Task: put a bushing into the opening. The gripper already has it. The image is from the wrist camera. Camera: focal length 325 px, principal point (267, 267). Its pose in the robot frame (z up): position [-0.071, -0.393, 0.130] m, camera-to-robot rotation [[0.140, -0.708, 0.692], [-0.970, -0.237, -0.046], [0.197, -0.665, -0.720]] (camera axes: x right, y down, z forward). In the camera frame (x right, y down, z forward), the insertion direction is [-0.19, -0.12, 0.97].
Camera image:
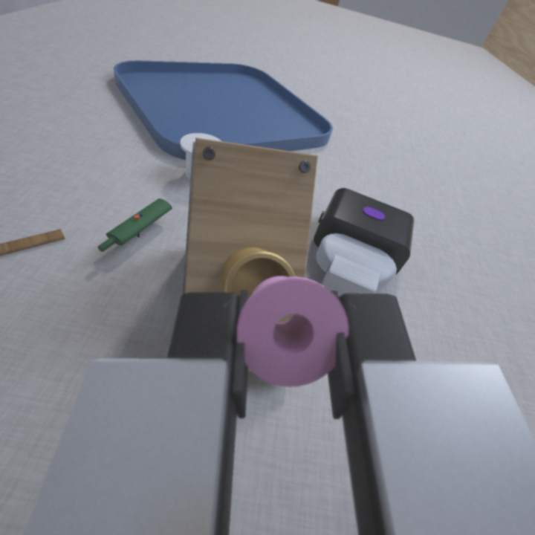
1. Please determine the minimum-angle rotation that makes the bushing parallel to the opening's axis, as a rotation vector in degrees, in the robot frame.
[4, 2, 4]

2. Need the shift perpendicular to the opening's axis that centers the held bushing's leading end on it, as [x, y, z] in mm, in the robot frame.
[0.0, 0.1, 0.1]
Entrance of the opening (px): (261, 288)
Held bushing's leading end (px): (280, 307)
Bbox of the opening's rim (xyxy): [231, 257, 291, 318]
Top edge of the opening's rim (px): (261, 257)
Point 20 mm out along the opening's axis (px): (274, 301)
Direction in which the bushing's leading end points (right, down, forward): [-0.09, -0.13, 0.99]

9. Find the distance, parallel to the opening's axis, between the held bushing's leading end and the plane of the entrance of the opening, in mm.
Hard to tell from nearly end-on: probably 18 to 30 mm. A side view would settle it.
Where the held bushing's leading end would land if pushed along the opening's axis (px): (262, 288)
